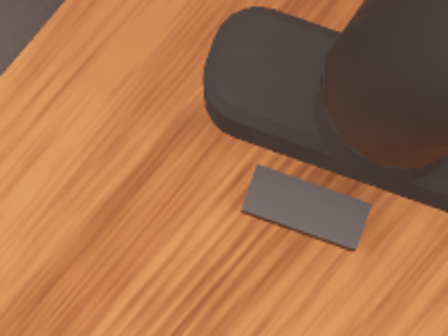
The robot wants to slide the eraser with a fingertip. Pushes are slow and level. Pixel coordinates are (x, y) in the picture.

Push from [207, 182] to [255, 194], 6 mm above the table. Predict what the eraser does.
It slides along with almost no turn.

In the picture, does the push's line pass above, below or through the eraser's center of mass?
Through it
